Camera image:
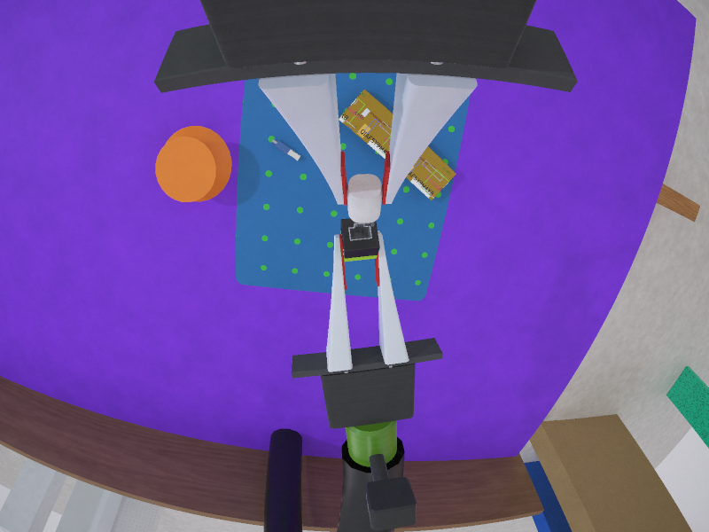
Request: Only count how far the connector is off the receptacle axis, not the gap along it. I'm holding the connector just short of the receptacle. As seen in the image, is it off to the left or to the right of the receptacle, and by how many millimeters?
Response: To the right, 1.0 mm

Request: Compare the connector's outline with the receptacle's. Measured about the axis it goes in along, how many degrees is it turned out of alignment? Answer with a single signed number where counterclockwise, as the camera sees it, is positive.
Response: -7 degrees

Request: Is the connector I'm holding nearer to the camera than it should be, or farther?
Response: It's farther than it should be.

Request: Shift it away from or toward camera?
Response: Toward

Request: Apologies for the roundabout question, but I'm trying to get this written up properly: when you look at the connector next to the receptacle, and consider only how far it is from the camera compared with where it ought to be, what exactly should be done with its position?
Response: Move it closer to the camera

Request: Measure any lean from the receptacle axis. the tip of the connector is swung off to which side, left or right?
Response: right
